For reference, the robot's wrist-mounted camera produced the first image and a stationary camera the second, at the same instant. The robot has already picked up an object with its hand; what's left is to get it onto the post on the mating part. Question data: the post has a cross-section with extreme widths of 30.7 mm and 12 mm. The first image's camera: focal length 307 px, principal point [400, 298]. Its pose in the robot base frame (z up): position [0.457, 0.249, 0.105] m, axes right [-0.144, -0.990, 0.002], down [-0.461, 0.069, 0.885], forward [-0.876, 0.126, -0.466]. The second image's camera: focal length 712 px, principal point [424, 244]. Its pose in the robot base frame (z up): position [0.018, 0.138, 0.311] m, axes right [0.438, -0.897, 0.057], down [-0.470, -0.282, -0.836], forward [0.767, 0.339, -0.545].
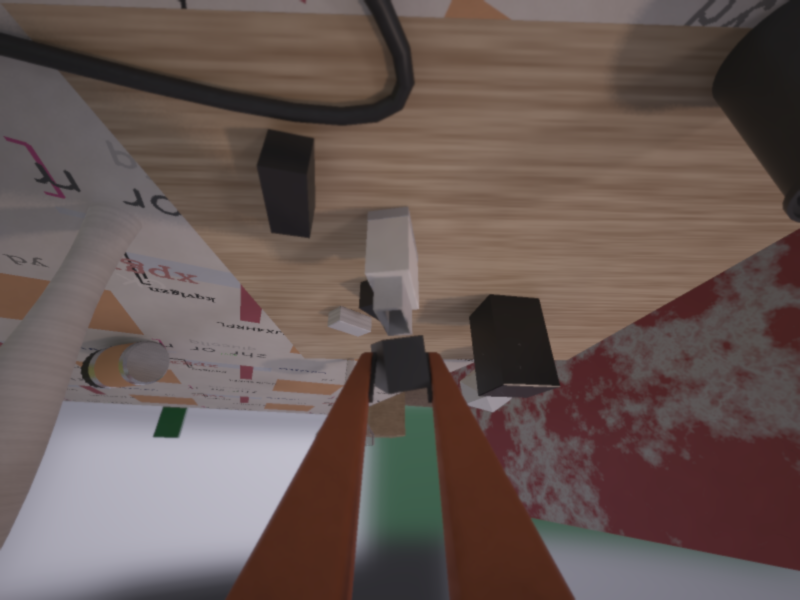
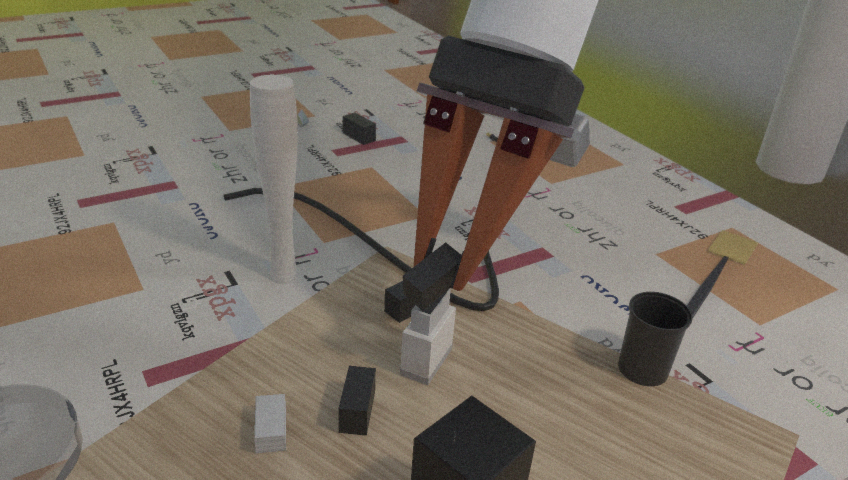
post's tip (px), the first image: [394, 323]
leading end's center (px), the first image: [393, 340]
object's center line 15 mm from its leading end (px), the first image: [398, 375]
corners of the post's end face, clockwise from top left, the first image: [373, 309], [402, 307], [412, 334], [388, 336]
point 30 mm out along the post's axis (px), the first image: [394, 392]
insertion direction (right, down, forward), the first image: [0.00, -0.88, 0.47]
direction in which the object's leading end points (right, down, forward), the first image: [-0.13, -0.98, 0.17]
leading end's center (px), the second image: [434, 285]
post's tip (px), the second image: [431, 299]
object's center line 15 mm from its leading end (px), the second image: [434, 271]
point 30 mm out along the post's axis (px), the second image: [434, 258]
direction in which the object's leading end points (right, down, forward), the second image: [0.01, 0.61, 0.79]
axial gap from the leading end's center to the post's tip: 8.7 mm
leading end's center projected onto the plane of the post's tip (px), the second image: [433, 297]
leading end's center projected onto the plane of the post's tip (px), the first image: [393, 321]

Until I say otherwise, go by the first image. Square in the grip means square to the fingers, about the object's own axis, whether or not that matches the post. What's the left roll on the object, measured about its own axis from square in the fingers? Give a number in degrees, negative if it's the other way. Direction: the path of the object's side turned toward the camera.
-13

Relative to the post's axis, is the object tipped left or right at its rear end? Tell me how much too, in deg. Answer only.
right, 8 degrees

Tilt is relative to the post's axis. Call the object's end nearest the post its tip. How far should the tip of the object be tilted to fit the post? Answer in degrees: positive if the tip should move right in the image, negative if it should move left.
+8°

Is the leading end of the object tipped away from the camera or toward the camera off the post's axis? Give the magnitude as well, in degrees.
toward, 18 degrees

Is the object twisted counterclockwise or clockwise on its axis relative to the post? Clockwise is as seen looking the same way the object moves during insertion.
clockwise

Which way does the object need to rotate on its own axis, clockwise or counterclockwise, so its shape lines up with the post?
counterclockwise

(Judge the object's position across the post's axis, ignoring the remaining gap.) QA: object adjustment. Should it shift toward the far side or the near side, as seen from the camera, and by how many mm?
Far side, 2.2 mm
